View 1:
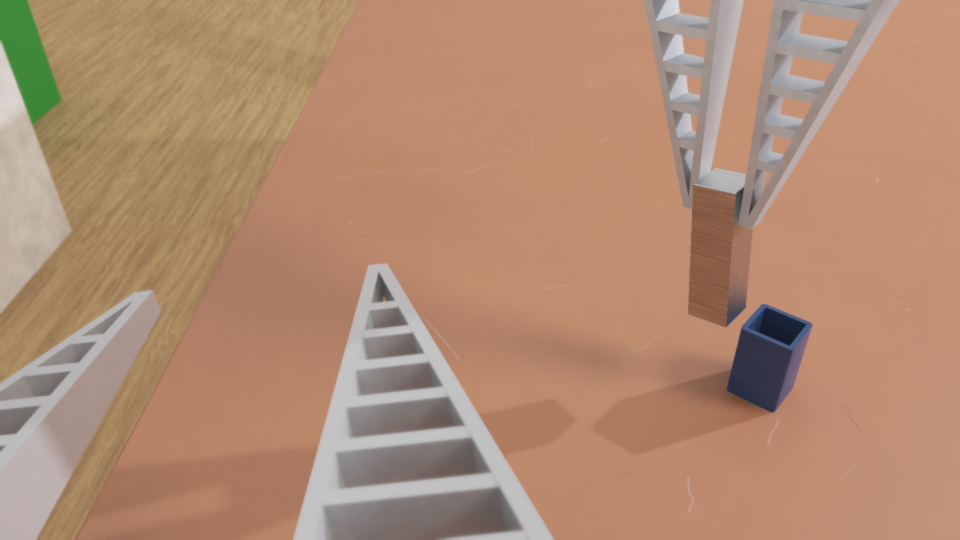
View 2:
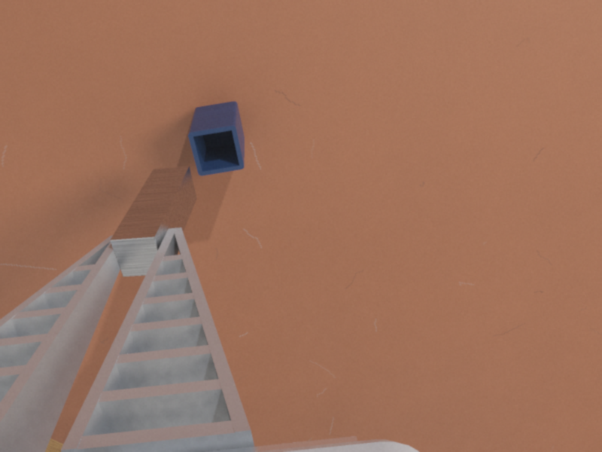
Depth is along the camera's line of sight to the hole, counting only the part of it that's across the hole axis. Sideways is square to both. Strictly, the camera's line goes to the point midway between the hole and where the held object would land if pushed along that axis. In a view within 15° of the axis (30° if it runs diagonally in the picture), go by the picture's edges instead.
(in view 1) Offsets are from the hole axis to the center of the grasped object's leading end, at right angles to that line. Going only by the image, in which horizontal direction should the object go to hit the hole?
Rightward
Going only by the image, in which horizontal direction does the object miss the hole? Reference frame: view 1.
Leftward
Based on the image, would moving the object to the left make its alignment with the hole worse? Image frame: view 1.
Yes
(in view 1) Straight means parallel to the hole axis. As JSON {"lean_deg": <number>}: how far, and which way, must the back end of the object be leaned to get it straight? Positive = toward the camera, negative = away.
{"lean_deg": 1.9}
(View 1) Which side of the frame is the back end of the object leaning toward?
Left
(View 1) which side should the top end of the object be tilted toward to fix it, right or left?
right
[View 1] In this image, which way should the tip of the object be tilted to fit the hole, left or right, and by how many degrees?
Left, 6.8 degrees
